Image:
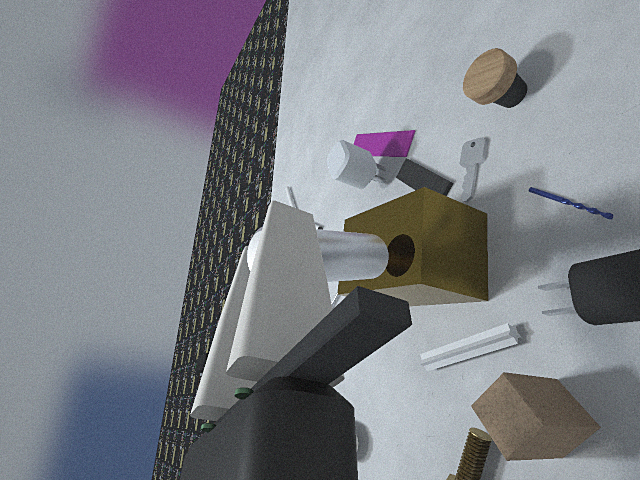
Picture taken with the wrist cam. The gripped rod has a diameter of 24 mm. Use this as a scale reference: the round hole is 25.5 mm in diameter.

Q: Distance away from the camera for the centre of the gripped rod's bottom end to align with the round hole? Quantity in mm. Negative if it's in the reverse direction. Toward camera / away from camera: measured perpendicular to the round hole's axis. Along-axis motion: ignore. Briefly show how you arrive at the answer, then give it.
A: Leading end at (370, 256), round hole at (399, 255)
Gap along the axis ≈ 24.5 mm
Pushed straight in, it lands at (404, 265)
Its miss has a component of 8.5 px towards the camera
Scale that way ≈ 1.15 px/mm
Offset = 8.5 / 1.15 = 7.4 mm
=> 7.4
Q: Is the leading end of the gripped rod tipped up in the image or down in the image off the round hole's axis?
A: up
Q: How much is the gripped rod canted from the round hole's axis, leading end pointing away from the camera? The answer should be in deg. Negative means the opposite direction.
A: 22
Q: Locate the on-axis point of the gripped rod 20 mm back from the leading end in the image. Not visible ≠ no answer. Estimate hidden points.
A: (348, 256)
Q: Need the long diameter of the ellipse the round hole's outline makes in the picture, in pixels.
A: 44
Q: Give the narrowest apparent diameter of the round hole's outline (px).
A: 28
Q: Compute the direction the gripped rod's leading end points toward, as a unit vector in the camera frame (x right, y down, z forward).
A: [0.65, 0.04, 0.76]
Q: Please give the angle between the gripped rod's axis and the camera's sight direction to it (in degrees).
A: 33
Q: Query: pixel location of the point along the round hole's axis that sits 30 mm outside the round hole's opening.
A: (357, 243)
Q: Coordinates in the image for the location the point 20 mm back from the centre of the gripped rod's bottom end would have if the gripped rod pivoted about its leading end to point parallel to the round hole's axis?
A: (340, 247)
